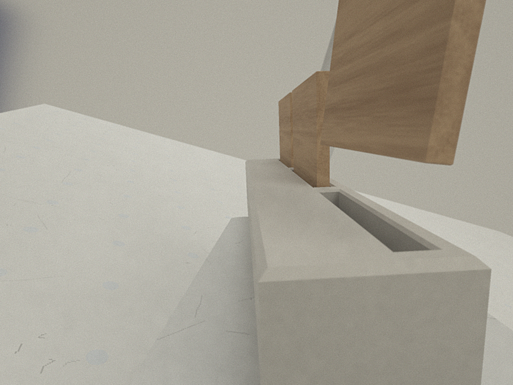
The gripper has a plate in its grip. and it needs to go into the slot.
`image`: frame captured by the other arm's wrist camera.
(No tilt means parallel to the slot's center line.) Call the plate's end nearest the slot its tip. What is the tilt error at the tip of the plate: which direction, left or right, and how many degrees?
Left, 7°
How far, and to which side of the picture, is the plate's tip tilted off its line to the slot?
7° to the left
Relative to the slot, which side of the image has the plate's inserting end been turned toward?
Left
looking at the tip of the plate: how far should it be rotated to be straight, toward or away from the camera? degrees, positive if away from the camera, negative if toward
+2°
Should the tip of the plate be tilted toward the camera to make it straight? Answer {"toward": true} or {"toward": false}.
{"toward": false}
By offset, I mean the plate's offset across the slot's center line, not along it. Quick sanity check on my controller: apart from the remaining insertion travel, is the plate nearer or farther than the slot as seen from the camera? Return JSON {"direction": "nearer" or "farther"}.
{"direction": "nearer"}
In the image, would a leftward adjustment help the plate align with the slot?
Yes
